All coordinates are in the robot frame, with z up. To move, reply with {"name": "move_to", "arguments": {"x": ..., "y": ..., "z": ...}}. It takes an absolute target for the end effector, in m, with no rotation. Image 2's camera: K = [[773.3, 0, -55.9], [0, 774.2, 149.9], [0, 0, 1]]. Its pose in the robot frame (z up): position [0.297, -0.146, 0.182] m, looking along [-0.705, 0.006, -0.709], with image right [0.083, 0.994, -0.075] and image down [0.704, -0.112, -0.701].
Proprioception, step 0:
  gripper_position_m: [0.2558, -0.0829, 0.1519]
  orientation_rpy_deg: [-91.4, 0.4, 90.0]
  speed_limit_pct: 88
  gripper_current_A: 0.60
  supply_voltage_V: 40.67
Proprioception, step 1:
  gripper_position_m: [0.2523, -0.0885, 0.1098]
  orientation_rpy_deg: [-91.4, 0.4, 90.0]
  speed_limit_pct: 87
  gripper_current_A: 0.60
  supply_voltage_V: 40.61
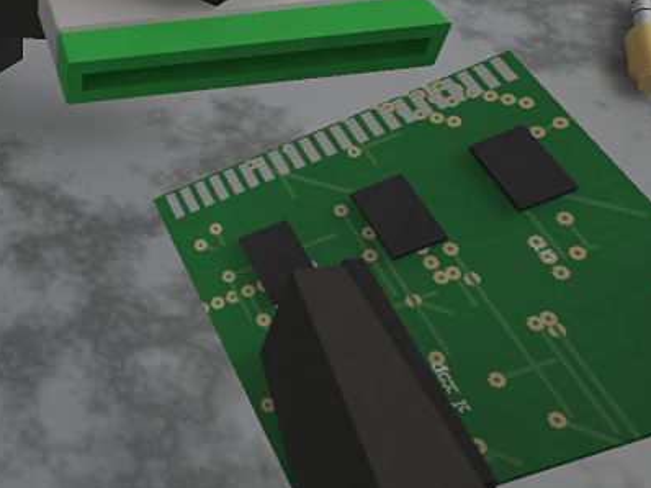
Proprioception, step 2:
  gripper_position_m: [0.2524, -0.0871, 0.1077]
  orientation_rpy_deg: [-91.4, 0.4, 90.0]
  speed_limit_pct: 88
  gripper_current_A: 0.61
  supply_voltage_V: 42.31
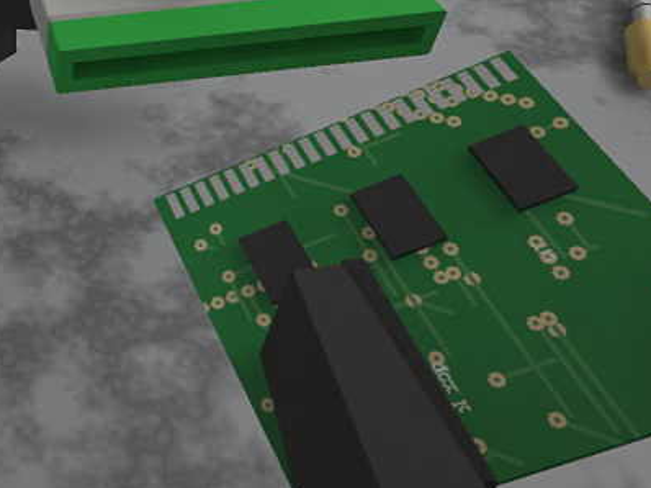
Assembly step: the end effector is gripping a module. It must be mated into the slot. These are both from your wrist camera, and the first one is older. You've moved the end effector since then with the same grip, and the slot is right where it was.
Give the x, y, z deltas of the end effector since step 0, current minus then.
[-0.0034, -0.0042, -0.0442]

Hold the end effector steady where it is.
{"name": "move_to", "arguments": {"x": 0.2524, "y": -0.0871, "z": 0.1077}}
